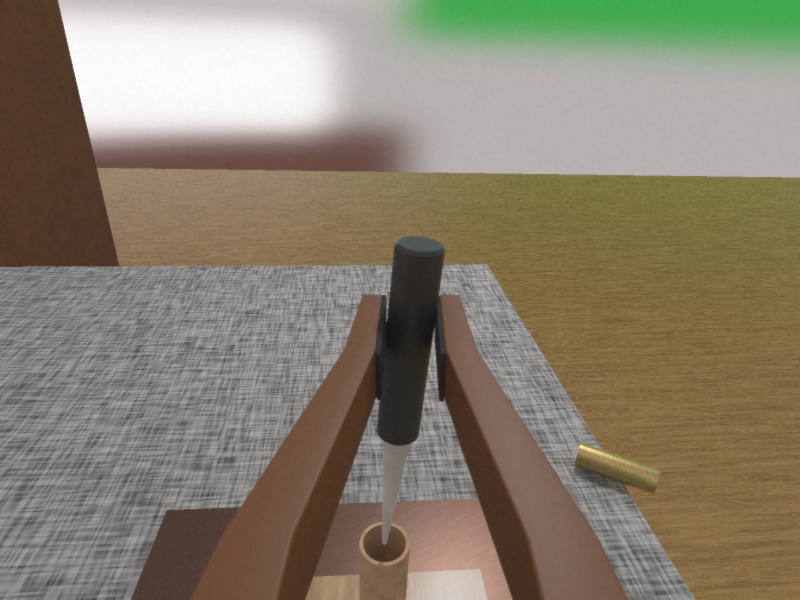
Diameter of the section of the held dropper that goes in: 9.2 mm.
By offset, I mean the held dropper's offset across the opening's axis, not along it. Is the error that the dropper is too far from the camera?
No
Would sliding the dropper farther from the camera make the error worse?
No
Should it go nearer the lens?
No
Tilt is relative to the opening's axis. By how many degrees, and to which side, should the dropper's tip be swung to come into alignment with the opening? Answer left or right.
3 degrees, right
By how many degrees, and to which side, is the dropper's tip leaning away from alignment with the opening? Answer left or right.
3 degrees, left
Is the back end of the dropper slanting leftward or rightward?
It slants rightward.
